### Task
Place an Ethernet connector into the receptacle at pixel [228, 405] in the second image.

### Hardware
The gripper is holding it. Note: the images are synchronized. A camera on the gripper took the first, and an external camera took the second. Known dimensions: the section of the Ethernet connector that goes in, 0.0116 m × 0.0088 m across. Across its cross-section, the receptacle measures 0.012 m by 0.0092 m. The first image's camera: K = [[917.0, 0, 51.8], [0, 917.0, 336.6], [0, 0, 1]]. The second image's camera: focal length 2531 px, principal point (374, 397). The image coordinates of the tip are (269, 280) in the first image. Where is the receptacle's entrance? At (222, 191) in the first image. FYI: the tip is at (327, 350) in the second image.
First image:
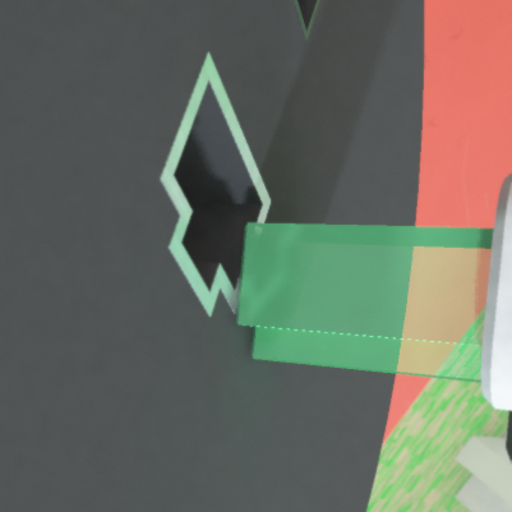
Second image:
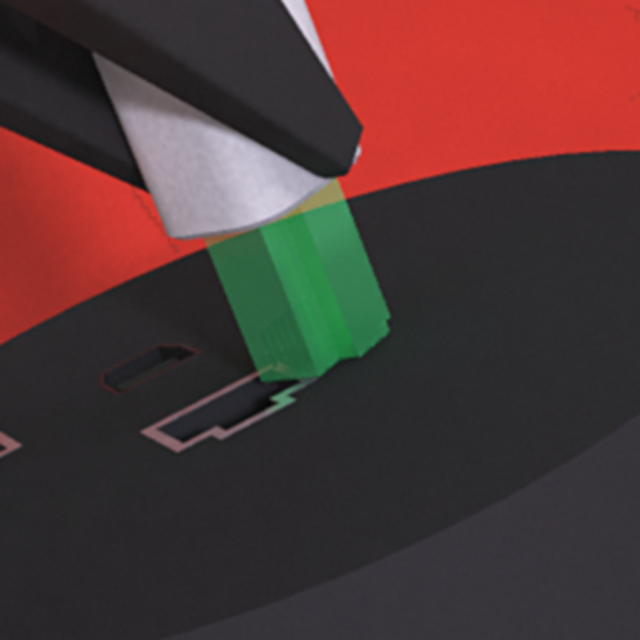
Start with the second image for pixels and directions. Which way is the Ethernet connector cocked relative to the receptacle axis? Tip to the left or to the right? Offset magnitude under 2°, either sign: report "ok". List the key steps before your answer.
Tip at (327, 350)
20 mm back along its center line: (245, 145)
If it were straight, that would be at (247, 145)
The difference has a component of 1.2 px to the left
At about 11.59 px/mm, that's 1.2 / 11.59 = 0.1 mm
Its back end leans asin(0.1 / 20) = 0° that way
=> ok
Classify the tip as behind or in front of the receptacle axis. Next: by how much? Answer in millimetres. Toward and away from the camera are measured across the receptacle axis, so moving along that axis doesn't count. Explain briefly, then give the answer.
The second image: tip at (327, 350), receptacle at (228, 405)
The first image: tip at (269, 280), receptacle at (222, 191)
Let g be the gap along the axis, d the offset away from the second image's camera, and s the offset to the right in the second image
s ≈ 9.9 mm
In the second image it looks 1.2 mm out along the axis: 0.95 g + 0.32 d - 0.01 s = 1.2
In the first image it looks 6.1 mm across the axis (down is positive): -0.58 d + 0.82 s = 6.1
Solving: g = 0.2 mm, d = 3.5 mm
=> behind, 3.5 mm
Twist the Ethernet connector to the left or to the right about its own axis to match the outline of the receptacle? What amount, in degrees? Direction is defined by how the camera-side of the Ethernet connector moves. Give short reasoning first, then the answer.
Across its tip, its midline runs from (290, 354) to (365, 346)
Matched to the receptacle, that would run from (307, 343) to (347, 358)
So it's rolled about 28° to the right
=> left, 28°
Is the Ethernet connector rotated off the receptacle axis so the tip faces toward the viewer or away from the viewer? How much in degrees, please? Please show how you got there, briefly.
Tip at (327, 350)
20 mm back along its center line: (245, 145)
If it were straight, that would be at (247, 145)
The difference has a component of 0.7 px away from the viewer
At about 2.66 px/mm, that's 0.7 / 2.66 = 0.3 mm
Its back end leans asin(0.3 / 20) = 1° that way, so its tip points toward the viewer
=> toward, 1°
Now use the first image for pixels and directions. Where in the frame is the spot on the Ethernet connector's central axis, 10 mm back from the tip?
(420, 288)
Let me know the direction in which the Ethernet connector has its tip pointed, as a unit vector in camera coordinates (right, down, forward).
[-0.84, -0.09, 0.54]
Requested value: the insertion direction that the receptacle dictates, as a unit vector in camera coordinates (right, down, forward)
[-0.83, -0.10, 0.54]
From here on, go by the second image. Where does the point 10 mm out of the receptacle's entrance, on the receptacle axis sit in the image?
(186, 303)
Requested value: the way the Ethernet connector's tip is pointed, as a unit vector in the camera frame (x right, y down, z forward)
[0.35, 0.88, 0.32]
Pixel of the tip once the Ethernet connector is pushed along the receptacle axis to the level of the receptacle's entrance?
(328, 353)
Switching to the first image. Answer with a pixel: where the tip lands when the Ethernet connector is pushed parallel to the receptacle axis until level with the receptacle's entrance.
(266, 280)
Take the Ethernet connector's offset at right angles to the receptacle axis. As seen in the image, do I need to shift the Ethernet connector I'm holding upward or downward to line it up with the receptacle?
upward
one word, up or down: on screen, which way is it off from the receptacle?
down
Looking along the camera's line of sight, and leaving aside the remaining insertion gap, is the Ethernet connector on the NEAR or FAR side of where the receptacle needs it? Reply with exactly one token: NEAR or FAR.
FAR
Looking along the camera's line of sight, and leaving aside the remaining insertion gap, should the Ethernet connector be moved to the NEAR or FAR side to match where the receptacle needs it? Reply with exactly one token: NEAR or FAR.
NEAR
